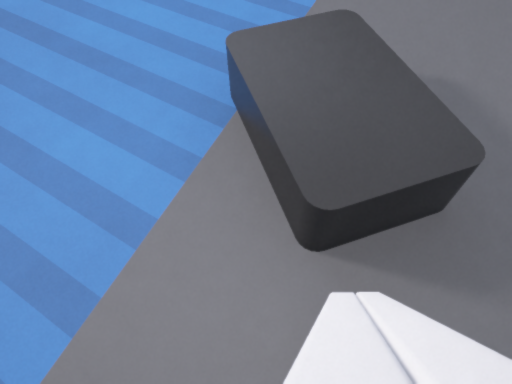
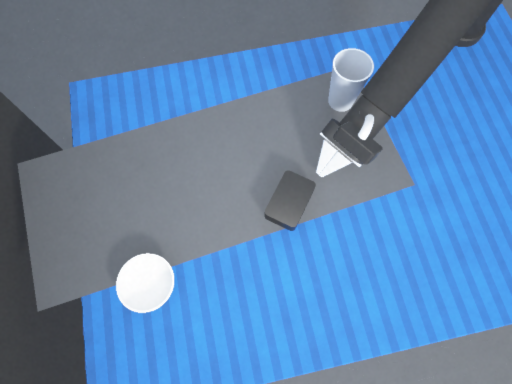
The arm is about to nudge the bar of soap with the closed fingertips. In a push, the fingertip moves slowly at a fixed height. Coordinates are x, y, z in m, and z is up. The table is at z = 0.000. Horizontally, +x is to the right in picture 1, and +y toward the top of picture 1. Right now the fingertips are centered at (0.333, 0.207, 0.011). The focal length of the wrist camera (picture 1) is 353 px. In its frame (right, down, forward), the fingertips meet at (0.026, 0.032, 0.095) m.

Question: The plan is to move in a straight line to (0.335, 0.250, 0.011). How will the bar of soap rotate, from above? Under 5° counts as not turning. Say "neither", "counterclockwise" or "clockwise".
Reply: neither

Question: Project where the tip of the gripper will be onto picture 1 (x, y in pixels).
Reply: (339, 182)

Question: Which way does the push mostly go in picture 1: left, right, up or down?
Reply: up

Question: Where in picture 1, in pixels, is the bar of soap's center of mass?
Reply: (331, 115)

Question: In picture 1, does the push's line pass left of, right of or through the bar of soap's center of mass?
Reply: Through it
